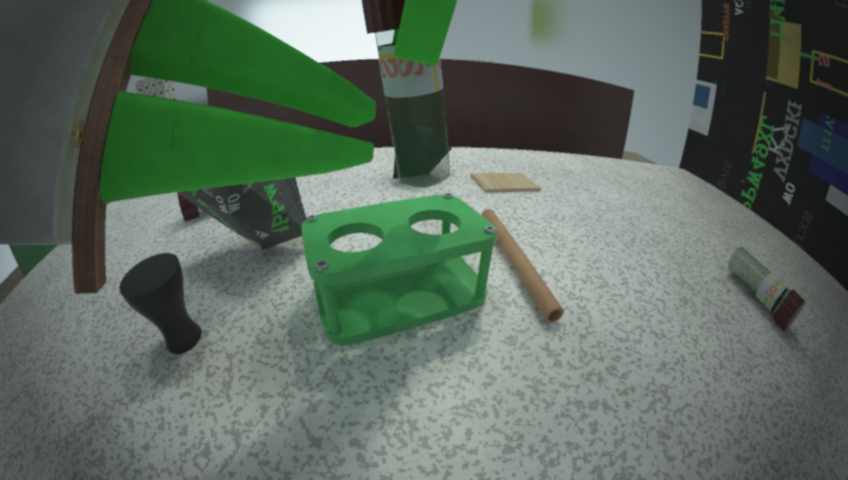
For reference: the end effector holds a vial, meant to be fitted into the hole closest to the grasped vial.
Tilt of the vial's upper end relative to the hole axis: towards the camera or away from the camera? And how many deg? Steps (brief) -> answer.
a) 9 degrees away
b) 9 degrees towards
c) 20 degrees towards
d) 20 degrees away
If it were straight, the vial would be seen about 71° from end-on
It's seen about 62° from end-on
Its upper end leans 71 - 62 = 9° towards the camera, so its tip points away from the camera
Final answer: b
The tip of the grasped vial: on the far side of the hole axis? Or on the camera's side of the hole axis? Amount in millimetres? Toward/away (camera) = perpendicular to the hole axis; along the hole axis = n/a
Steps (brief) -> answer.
Tip at (424, 175), hole at (434, 221)
Gap along the axis ≈ 20.8 mm
Pushed straight in, it lands at (423, 219)
Its miss has a component of 1.5 px away from the camera
Scale that way ≈ 1.03 px/mm
Offset = 1.5 / 1.03 = 1.5 mm
Final answer: far side, 1.5 mm
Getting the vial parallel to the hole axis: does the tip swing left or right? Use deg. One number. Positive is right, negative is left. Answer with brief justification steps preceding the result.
Tip at (424, 175)
50 mm back along its center line: (409, 55)
If it were straight, that would be at (427, 54)
The difference has a component of 17.3 px left
At about 2.74 px/mm, that's 17.3 / 2.74 = 6.3 mm
Its upper end leans asin(6.3 / 50) = 7° that way, so its tip points right
Final answer: -7
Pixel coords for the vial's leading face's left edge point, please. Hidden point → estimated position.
(401, 177)
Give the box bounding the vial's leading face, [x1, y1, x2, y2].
[401, 165, 447, 187]
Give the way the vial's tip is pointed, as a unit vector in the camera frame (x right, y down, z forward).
[0.11, 0.76, 0.64]
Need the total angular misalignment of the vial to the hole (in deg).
12 degrees
